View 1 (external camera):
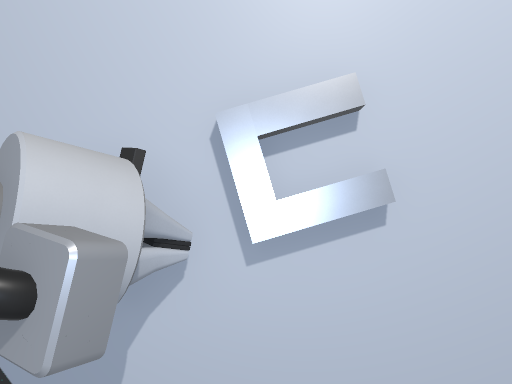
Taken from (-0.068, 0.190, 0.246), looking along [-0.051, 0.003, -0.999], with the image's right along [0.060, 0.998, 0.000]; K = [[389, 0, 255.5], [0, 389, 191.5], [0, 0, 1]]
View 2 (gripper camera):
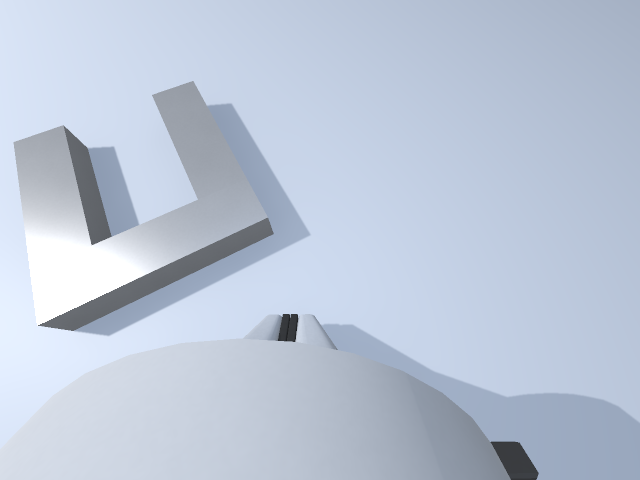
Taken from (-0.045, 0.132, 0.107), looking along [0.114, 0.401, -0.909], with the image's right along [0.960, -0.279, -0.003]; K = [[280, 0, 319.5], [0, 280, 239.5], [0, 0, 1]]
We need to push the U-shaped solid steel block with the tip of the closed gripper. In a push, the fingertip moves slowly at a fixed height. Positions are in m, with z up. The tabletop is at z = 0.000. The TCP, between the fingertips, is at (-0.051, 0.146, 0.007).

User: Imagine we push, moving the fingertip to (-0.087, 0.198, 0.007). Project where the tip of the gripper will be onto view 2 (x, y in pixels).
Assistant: (173, 225)

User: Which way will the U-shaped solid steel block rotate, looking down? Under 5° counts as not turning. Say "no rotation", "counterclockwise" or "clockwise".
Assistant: no rotation
